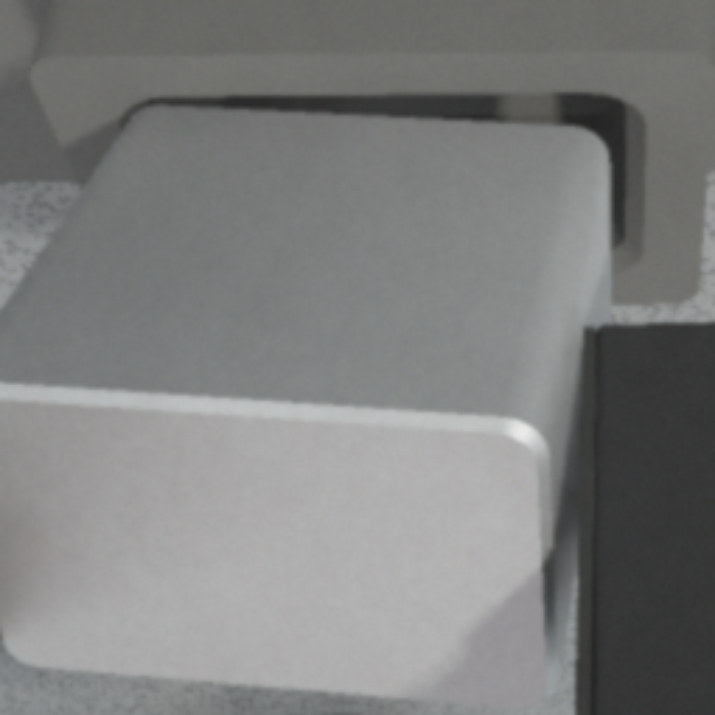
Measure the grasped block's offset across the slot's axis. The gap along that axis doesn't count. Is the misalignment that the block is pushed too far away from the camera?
No

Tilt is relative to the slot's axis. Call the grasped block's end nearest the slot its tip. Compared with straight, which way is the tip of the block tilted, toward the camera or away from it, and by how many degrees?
Away from the camera, 21.4°

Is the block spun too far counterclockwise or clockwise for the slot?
Counterclockwise

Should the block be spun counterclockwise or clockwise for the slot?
Clockwise

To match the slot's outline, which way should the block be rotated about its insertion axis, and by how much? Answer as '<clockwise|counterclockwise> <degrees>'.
clockwise 1.7

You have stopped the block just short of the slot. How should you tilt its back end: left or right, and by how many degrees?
Right, 10.1°

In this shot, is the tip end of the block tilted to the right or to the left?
It's tilted to the right.

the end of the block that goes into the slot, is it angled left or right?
right

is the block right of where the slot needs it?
no

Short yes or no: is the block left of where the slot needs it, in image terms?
Yes
